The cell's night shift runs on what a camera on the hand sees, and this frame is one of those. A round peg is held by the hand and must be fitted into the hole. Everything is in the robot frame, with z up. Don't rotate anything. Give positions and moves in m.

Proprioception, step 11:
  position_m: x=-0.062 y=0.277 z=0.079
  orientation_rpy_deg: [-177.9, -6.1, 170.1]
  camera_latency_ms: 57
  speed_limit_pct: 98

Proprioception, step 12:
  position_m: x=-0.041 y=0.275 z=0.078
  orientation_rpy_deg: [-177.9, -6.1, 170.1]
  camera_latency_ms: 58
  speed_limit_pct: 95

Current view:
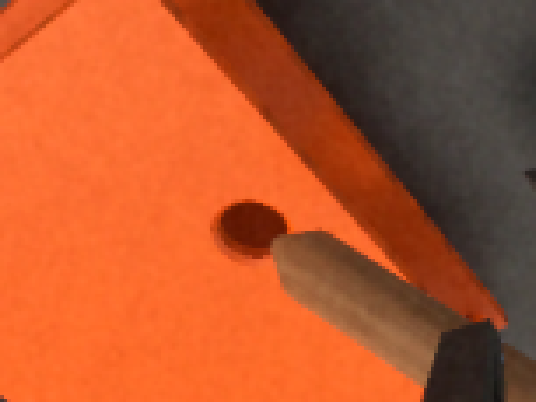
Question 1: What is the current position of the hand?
x=-0.041 y=0.275 z=0.078
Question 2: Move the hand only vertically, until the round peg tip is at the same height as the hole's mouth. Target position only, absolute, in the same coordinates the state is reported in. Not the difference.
x=-0.041 y=0.275 z=0.067
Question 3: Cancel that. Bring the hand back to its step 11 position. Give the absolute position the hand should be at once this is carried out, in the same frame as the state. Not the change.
x=-0.062 y=0.277 z=0.079
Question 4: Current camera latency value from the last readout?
58 ms
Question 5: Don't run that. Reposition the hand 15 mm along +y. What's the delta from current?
x=0.000 y=0.015 z=0.000
